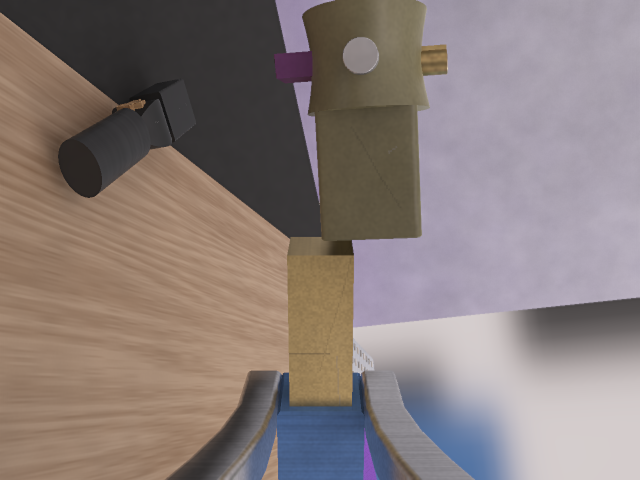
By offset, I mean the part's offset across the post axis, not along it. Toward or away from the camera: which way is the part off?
Away from the camera

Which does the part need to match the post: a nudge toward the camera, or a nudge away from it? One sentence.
It needs a nudge toward the camera.

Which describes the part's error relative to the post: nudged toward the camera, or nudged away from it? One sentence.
It's nudged away from the camera.

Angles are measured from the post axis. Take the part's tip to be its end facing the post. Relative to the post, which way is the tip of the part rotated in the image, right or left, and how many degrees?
Right, 3 degrees

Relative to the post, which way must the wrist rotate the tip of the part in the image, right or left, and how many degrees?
Left, 3 degrees

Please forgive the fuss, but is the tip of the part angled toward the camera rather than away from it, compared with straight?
Yes

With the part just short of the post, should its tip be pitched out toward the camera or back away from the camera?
Back away from the camera

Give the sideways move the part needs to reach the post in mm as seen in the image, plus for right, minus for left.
-10 mm
